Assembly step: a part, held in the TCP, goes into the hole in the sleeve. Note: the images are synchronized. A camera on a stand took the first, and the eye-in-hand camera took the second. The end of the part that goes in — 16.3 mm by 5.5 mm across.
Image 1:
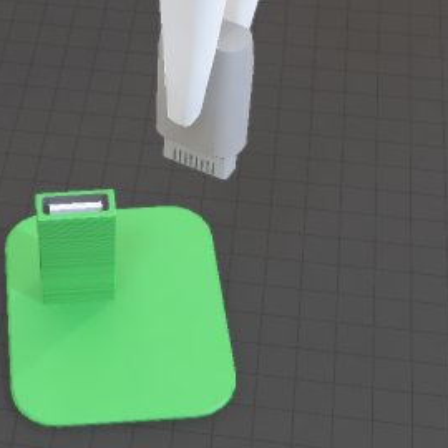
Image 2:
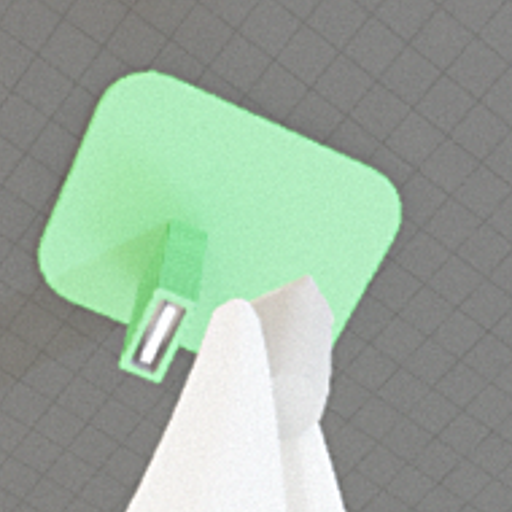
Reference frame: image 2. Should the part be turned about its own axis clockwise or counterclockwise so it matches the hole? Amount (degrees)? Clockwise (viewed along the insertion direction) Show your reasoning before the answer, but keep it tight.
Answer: Across its leading end, its midline runs from [232, 325] to [317, 286]
Matched to the hole, that would run from [254, 343] to [295, 266]
So it's rolled about 36° clockwise
So: 36 degrees counterclockwise

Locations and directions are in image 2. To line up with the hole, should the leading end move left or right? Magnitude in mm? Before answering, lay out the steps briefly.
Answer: Leading end at [274, 305], hole at [157, 336]
Gap along the axis ≈ 25.3 mm
Pushed straight in, it lands at [274, 244]
Its miss has a component of 106.3 px right
Scale that way ≈ 5.2 px/mm
Offset = 106.3 / 5.2 = 20.4 mm
So: 20.4 mm left

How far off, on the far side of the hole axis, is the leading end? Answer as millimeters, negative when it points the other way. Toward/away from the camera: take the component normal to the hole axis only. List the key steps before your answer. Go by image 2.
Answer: Image 2: leading end at [274, 305], hole at [157, 336]
Image 1: leading end at [199, 161], hole at [75, 203]
Let g be the gap along the axis, d the offset away from image 2's camera, and s the offset to the right in image 2
s ≈ 20.4 mm
In image 2 it looks -8.8 mm out along the axis: 0.49 g + 0.87 d - 0.08 s = -8.8
In image 1 it looks 8.6 mm out along the axis: 0.66 g - 0.27 d - 0.7 s = 8.6
Solving: g = 25.4 mm, d = -22.6 mm
So: -22.6
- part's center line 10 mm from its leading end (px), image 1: [201, 128]
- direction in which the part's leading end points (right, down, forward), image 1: [0.03, 0.67, 0.75]
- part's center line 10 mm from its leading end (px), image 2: [270, 332]
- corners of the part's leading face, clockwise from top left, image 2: [224, 312], [309, 272], [324, 299], [240, 338]
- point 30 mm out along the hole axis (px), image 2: [141, 420]
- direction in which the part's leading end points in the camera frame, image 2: [0.07, -0.42, 0.90]
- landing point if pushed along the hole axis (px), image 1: [193, 233]

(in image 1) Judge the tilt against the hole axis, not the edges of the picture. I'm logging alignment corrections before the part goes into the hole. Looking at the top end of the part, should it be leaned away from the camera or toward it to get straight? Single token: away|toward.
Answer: toward

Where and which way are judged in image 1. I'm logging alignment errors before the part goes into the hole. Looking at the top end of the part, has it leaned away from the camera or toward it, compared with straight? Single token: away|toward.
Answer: away
